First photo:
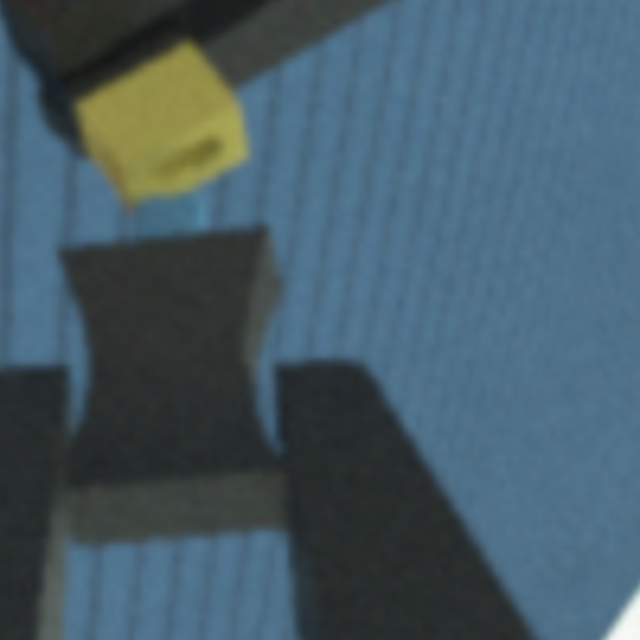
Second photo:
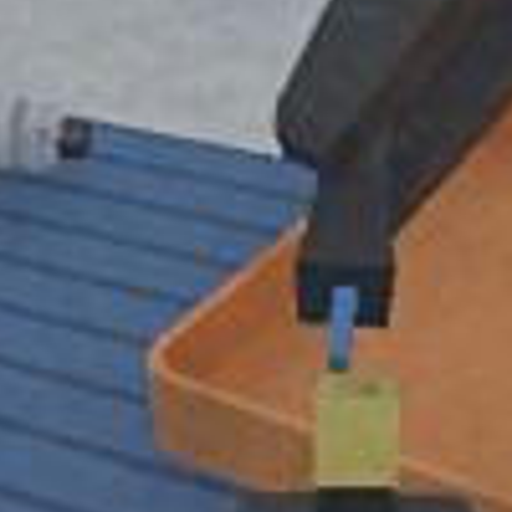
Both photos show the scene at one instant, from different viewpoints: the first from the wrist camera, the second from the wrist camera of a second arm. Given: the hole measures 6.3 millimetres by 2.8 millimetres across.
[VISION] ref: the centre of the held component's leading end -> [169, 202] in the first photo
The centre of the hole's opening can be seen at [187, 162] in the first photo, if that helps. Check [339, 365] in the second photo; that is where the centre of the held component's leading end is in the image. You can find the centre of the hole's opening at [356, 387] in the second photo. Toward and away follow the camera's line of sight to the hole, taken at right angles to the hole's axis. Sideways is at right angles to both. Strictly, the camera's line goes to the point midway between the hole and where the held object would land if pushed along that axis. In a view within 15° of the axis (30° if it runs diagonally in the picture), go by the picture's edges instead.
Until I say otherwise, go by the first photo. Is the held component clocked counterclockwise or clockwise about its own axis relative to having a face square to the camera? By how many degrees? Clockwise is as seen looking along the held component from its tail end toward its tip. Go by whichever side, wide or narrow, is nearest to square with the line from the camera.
Hard to tell from this view: somewhere between 16° clockwise and 23° counterclockwise. I'd look again from closer, or from another side.
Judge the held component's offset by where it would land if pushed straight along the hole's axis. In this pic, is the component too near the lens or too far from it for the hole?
Too far
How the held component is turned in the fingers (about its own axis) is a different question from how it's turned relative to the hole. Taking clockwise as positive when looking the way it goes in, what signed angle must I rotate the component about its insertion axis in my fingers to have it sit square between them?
9°
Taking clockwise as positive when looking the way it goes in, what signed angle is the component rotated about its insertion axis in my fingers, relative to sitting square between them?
-9°
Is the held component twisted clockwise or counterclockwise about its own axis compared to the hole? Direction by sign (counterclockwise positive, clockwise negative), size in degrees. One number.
+1
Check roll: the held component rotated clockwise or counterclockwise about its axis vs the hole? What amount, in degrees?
Counterclockwise, 1°
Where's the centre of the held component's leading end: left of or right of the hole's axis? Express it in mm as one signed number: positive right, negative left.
-3.0
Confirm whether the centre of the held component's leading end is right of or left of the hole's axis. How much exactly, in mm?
Left, 3.0 mm
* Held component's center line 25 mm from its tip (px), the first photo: [175, 484]
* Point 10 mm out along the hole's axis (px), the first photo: [255, 250]
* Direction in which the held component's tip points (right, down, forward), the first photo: [-0.02, -0.72, 0.69]
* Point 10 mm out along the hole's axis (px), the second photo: [358, 273]
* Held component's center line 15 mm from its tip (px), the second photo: [350, 210]
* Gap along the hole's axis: 1.4 mm
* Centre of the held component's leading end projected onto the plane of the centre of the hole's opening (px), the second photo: [338, 380]
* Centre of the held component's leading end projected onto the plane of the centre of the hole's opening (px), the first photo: [160, 190]
